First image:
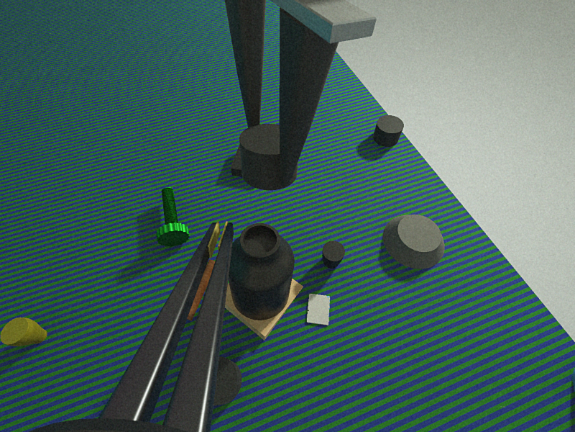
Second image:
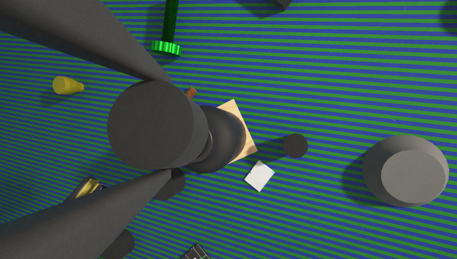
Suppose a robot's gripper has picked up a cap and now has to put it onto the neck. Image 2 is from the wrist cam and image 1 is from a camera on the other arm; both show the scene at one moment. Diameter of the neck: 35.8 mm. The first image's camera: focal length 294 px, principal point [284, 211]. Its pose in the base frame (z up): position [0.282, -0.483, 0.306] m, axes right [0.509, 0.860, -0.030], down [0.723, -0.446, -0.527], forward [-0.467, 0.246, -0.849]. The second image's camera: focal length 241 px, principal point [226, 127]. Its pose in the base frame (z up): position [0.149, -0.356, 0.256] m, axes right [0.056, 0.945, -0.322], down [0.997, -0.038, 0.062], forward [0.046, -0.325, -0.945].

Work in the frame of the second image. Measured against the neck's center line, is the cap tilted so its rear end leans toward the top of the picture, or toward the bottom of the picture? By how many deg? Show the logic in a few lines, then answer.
Leading end at [173, 131]
20 mm back along its center line: [157, 126]
If it were straight, that would be at [155, 131]
The difference has a component of 5.2 px toward the top of the picture
At about 2.13 px/mm, that's 5.2 / 2.13 = 2.4 mm
Its rear end leans asin(2.4 / 20) = 7° that way, so its leading end points toward the bottom of the picture
Final answer: up, 7°
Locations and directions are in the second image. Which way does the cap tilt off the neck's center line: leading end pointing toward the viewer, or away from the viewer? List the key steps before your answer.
Leading end at [173, 131]
20 mm back along its center line: [157, 126]
If it were straight, that would be at [155, 131]
The difference has a component of 2.4 px toward the viewer
At about 1.97 px/mm, that's 2.4 / 1.97 = 1.2 mm
Its rear end leans asin(1.2 / 20) = 3° that way, so its leading end points away from the viewer
Final answer: away
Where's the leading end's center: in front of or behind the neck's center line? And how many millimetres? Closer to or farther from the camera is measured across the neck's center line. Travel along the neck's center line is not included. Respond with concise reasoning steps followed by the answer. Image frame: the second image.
The second image: leading end at [173, 131], neck at [191, 141]
The first image: leading end at [269, 173], neck at [260, 239]
Let g be the gap along the axis, d the offset away from the second image's camera, and s the offset downward in the second image
s ≈ -8.0 mm
In the second image it looks 8.9 mm out along the axis: 0.34 g + 0.94 d + 0.05 s = 8.9
In the first image it looks 47.6 mm out along the axis: 0.55 g - 0.43 d - 0.72 s = 47.6
Solving: g = 65.3 mm, d = -13.7 mm
Final answer: in front, 13.7 mm
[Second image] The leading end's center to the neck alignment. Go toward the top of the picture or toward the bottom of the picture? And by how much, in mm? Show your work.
Leading end at [173, 131], neck at [191, 141]
Gap along the axis ≈ 65.7 mm
Pushed straight on, it lands at [205, 130]
Its miss has a component of 9.7 px toward the top of the picture
Scale that way ≈ 1.21 px/mm
Offset = 9.7 / 1.21 = 8.0 mm
Final answer: down, 8.0 mm
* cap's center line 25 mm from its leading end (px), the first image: [269, 142]
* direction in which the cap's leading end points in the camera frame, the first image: [-0.04, 0.72, 0.69]
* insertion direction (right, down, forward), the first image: [-0.06, 0.62, 0.78]
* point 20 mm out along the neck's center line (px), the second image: [182, 142]
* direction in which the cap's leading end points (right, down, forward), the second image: [0.15, 0.13, 0.98]
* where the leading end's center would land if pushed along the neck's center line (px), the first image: [268, 226]
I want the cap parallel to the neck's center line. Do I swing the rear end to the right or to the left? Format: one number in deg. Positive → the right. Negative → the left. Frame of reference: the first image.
1
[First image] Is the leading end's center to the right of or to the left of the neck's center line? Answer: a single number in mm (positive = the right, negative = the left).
7.3
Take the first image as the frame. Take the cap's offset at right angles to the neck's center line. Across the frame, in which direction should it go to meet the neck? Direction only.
left
